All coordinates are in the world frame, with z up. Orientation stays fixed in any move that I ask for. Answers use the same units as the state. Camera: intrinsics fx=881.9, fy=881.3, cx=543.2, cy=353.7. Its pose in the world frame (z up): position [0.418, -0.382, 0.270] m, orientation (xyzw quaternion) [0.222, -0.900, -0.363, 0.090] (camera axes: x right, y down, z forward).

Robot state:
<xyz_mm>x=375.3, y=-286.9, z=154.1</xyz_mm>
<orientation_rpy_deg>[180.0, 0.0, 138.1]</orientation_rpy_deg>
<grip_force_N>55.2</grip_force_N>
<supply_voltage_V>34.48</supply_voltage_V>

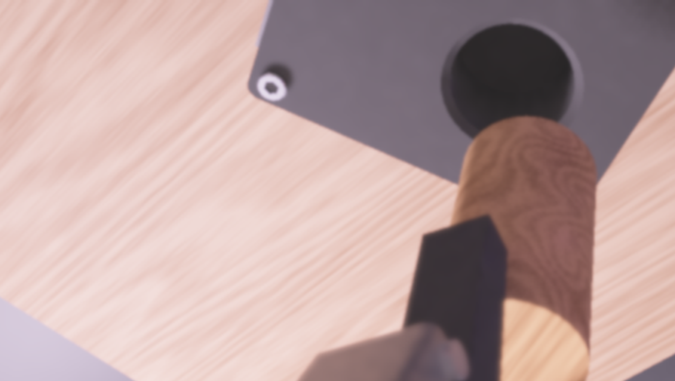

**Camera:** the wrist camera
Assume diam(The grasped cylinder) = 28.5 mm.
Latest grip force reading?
55.2 N
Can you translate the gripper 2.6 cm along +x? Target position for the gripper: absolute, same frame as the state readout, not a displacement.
x=401.3, y=-286.9, z=154.1
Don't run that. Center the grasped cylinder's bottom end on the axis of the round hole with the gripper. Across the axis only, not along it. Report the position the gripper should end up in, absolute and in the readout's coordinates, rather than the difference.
x=381.3, y=-288.7, z=154.1
